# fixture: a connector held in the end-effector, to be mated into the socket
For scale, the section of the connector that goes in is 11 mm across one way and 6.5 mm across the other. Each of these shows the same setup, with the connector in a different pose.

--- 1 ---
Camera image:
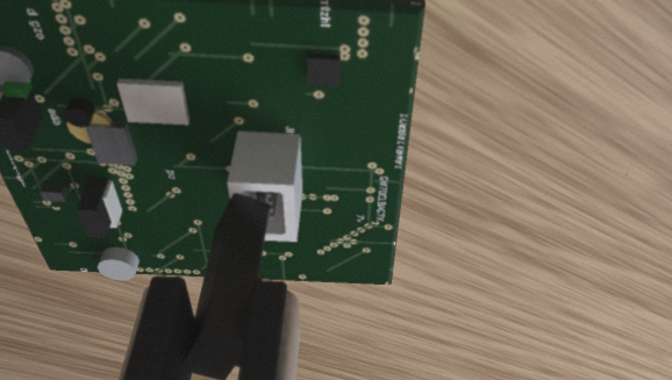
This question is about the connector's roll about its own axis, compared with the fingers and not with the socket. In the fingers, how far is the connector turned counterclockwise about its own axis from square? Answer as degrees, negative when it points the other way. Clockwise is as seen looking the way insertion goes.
-23
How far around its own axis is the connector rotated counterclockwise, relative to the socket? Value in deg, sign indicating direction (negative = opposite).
-23
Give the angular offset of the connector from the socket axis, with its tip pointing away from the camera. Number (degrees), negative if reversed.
+3
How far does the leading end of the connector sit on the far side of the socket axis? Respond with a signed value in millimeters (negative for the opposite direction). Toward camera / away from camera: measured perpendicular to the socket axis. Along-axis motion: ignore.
+1.0
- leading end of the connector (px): (242, 216)
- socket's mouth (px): (263, 213)
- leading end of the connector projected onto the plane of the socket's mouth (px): (242, 213)
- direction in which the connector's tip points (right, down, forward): [0.01, -0.72, 0.69]

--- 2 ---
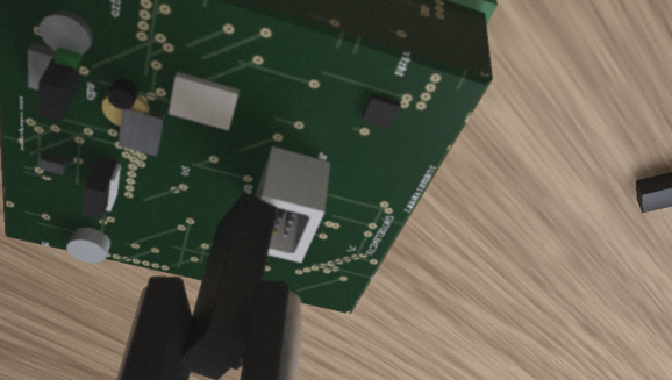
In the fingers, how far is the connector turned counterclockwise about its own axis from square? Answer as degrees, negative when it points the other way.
-31
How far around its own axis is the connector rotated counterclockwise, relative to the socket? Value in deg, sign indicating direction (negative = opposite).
-14
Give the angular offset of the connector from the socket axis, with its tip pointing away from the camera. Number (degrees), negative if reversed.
0
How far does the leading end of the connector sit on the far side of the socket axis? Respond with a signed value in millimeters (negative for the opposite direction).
-2.8
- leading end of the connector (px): (247, 215)
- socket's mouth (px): (282, 231)
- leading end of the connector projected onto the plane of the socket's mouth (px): (247, 214)
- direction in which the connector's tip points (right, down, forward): [0.06, -0.73, 0.68]

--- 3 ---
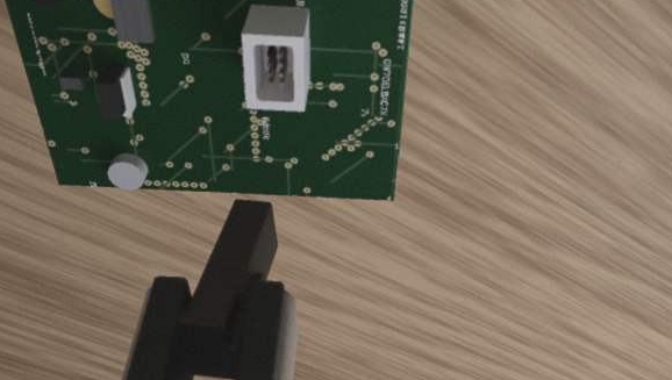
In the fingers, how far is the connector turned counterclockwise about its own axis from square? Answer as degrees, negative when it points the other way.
+4
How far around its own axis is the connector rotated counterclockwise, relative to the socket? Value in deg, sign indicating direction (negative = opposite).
+4
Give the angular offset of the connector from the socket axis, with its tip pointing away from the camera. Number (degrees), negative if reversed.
-4
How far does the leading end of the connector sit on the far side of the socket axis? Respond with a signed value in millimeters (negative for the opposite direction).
+16.6
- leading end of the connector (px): (257, 222)
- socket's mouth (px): (274, 74)
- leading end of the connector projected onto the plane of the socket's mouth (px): (272, 149)
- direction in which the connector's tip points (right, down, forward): [0.14, -0.66, 0.74]
